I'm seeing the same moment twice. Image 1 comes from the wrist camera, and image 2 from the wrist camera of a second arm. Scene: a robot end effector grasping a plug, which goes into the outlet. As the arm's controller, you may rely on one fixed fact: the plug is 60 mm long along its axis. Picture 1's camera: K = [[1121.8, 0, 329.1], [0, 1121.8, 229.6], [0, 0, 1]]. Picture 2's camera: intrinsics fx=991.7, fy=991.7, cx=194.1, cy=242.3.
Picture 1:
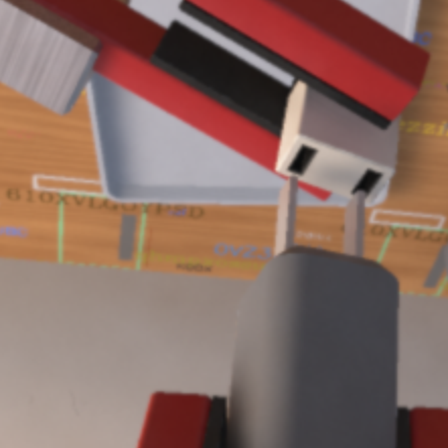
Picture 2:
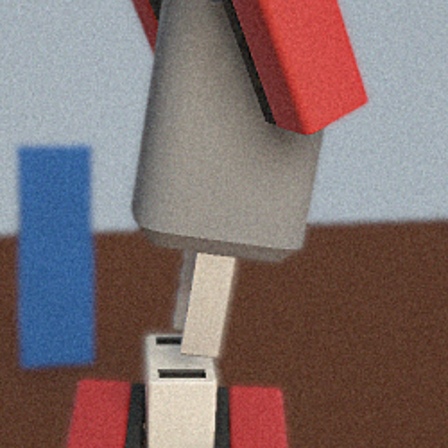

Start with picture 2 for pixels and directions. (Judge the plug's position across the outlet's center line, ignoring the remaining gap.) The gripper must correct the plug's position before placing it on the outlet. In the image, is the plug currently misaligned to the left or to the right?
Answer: To the right

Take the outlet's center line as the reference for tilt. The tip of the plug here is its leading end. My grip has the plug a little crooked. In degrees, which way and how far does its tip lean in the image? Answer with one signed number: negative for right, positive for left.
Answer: 7°

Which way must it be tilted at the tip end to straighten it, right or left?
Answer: right

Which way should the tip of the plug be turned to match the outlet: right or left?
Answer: Right

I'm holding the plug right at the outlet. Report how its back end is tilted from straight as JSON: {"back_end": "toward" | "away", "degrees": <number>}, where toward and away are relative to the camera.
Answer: {"back_end": "away", "degrees": 8}

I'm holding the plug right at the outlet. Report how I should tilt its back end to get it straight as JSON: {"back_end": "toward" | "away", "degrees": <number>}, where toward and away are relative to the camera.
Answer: {"back_end": "toward", "degrees": 8}

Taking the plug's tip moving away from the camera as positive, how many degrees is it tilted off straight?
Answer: -8°

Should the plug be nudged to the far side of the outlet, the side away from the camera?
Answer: Yes

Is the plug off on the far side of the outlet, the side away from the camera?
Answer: No
